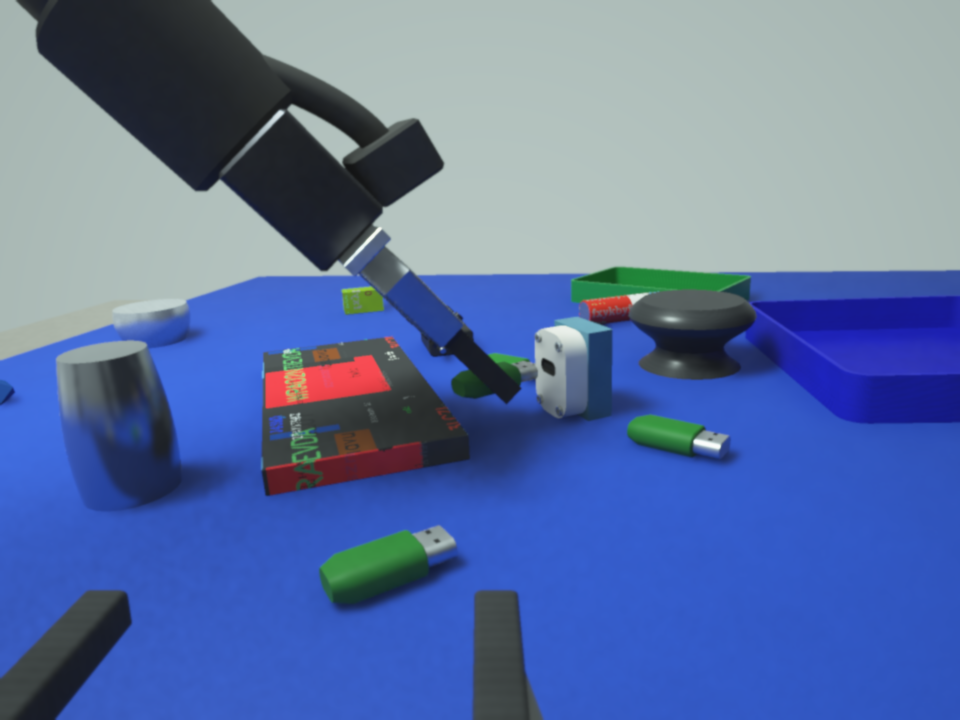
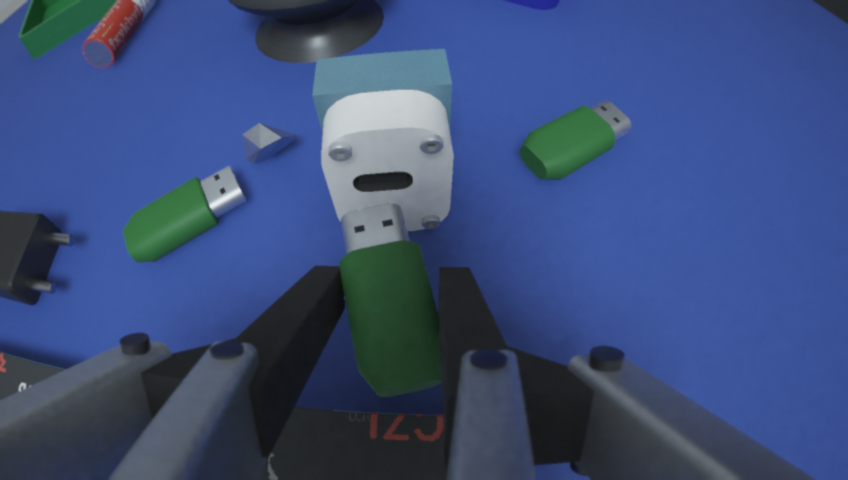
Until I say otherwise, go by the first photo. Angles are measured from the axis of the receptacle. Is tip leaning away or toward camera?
away

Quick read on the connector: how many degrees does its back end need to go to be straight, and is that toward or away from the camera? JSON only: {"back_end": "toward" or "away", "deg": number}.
{"back_end": "away", "deg": 8}

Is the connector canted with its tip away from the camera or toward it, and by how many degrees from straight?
Tip away from the camera, 8°

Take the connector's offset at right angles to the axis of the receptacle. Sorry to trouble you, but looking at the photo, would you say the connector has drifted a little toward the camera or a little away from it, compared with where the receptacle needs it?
away

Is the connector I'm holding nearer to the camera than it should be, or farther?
It's farther than it should be.

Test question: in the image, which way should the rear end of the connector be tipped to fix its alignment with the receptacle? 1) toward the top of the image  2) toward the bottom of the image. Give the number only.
1

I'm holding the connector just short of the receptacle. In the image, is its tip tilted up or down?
Up

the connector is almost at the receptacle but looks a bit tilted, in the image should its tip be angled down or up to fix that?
its tip should be angled down.
